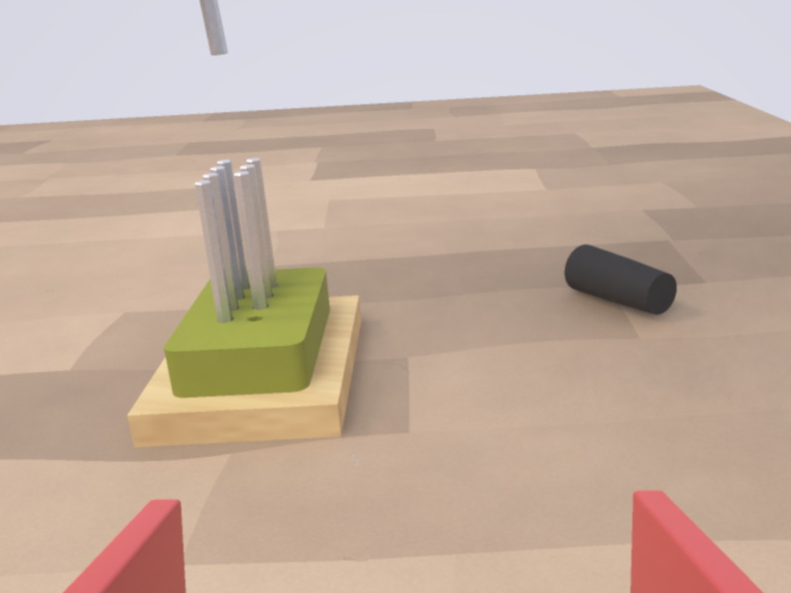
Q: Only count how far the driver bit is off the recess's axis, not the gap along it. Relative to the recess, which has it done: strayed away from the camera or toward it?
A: away
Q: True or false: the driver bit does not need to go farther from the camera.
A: True
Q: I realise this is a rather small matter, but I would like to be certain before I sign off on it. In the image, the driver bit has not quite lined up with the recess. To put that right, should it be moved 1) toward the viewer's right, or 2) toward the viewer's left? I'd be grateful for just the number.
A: 2
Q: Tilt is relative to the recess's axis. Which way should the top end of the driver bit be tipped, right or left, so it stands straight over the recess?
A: It should be tipped right.
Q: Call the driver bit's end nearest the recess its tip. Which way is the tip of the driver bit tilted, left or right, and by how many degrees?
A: Right, 4 degrees
